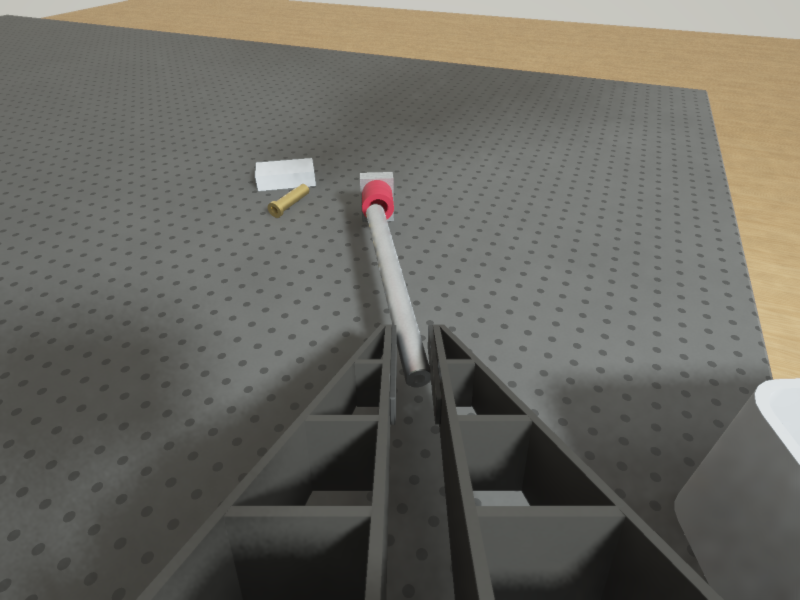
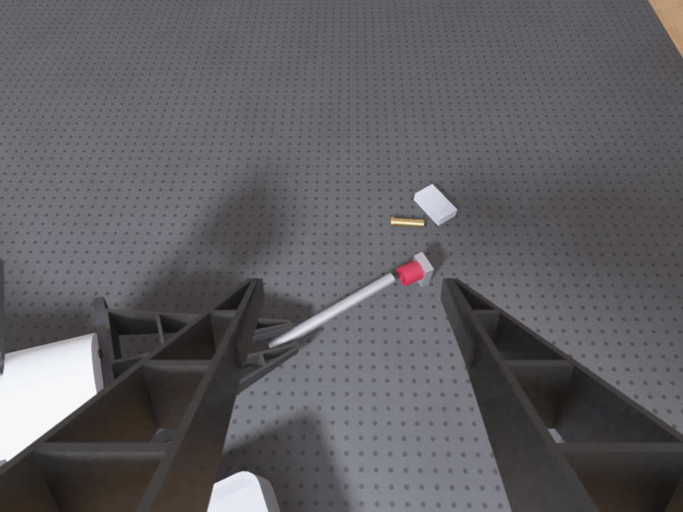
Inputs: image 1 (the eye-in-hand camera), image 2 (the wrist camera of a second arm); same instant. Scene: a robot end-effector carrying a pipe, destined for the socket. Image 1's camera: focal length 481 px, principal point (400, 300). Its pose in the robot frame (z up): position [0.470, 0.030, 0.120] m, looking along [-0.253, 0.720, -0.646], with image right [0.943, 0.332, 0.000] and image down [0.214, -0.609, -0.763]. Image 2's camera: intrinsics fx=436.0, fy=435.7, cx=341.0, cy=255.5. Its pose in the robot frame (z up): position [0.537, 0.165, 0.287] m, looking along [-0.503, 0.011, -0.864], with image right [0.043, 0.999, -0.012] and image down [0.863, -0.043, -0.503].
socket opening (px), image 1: (378, 208)
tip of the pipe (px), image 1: (375, 212)
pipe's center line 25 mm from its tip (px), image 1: (383, 243)
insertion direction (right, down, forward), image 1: [-0.07, -0.64, 0.76]
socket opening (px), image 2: (401, 276)
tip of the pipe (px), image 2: (391, 277)
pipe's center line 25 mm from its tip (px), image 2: (362, 294)
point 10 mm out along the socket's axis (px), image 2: (389, 282)
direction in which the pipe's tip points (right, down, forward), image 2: [0.85, -0.46, 0.25]
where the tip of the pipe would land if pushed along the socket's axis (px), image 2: (400, 273)
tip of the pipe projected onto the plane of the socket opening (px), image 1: (374, 204)
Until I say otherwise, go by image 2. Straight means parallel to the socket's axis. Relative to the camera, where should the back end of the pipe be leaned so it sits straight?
Away from the camera
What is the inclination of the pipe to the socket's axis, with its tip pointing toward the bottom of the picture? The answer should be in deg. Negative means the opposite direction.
-5
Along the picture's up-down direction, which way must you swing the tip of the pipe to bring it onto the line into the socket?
Downward
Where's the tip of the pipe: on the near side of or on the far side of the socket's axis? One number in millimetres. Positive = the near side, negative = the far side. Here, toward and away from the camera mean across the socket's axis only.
1.2
